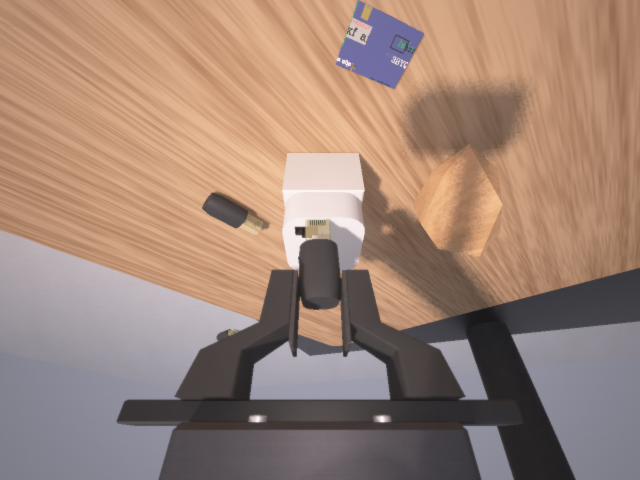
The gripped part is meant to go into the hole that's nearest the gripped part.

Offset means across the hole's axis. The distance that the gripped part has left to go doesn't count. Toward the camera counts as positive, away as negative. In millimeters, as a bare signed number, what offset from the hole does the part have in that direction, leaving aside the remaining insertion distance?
6.2
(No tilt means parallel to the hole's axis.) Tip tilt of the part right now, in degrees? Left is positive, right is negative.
+2°
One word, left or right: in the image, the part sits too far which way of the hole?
right
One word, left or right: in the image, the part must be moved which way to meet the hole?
left
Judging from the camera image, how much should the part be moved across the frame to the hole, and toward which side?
5.6 mm toward the left
